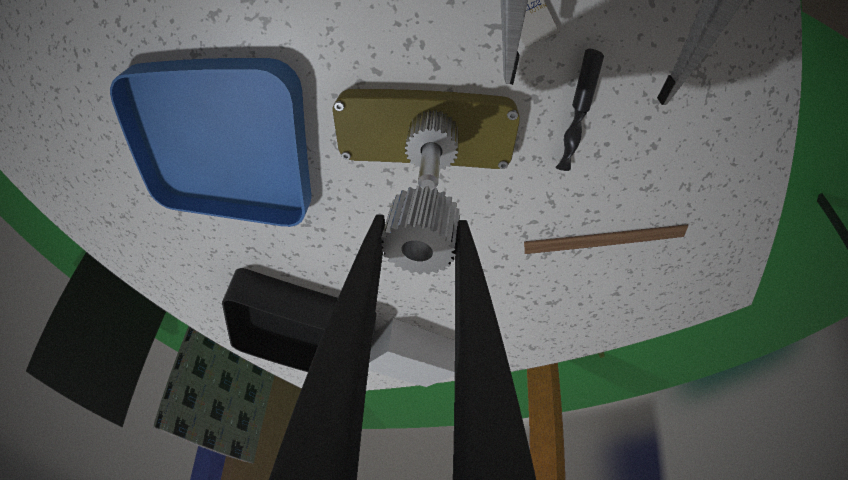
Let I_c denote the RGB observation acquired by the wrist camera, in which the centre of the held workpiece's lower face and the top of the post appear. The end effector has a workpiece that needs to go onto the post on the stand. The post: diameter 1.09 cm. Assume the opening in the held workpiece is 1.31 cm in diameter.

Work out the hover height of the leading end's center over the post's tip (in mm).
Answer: 29.3
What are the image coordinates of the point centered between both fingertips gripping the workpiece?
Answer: [420, 226]
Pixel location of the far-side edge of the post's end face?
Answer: [427, 189]
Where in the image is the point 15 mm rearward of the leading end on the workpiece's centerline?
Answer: [420, 236]
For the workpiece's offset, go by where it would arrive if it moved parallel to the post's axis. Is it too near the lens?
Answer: Yes
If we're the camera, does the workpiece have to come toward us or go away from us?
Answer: away from us
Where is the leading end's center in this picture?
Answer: [425, 212]
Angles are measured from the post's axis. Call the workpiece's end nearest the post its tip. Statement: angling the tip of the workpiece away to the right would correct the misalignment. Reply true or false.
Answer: false
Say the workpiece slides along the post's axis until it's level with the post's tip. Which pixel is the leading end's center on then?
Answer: [429, 172]
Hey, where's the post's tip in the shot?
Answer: [427, 184]
